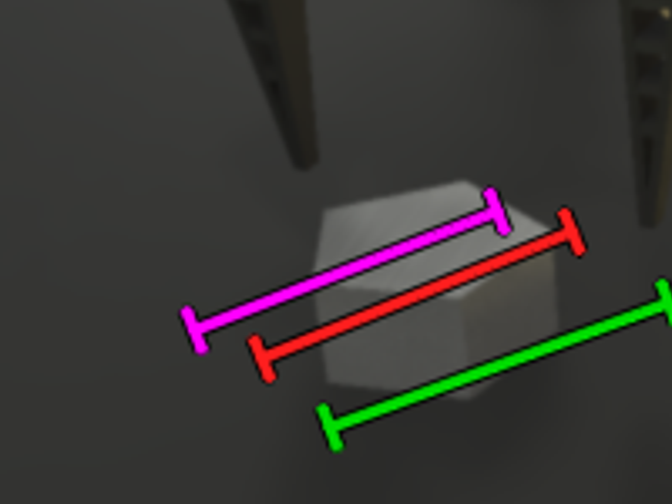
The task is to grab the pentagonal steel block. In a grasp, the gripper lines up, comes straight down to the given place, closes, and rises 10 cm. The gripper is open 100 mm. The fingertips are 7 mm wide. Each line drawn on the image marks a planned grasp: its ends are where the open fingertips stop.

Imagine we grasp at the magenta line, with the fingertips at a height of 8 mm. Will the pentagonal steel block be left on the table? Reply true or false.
true
